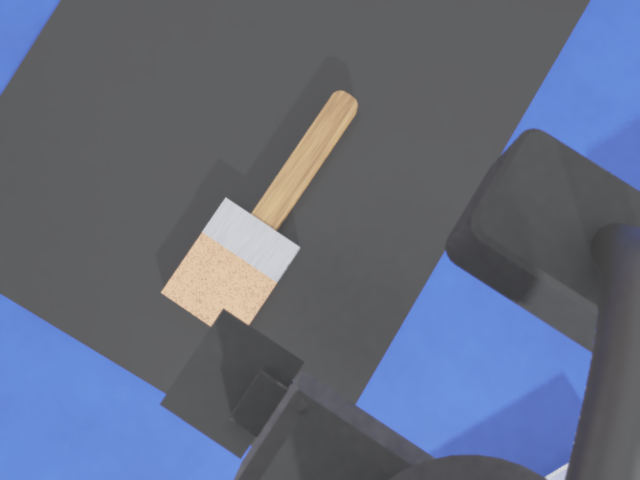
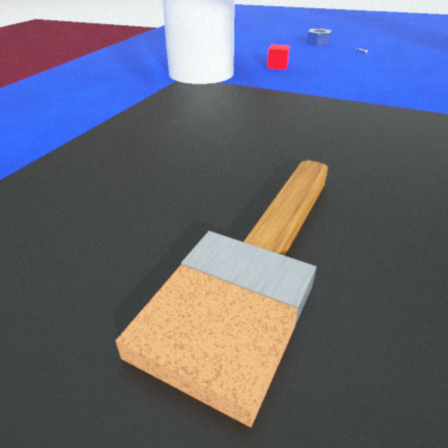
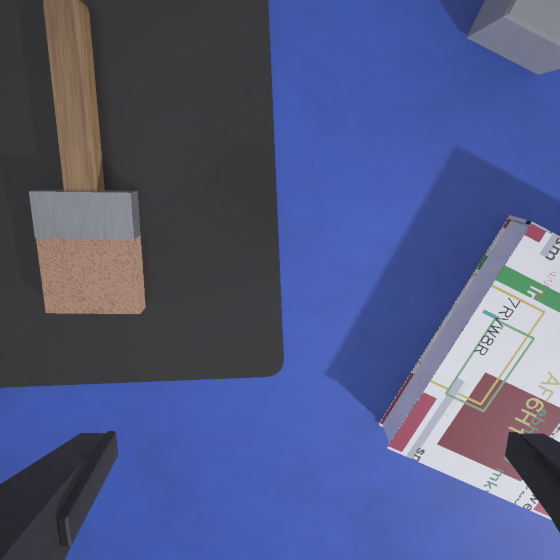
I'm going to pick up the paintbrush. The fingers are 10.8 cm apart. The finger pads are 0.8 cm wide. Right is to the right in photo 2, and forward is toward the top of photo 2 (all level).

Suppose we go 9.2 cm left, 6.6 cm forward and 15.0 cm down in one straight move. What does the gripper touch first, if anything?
Nothing
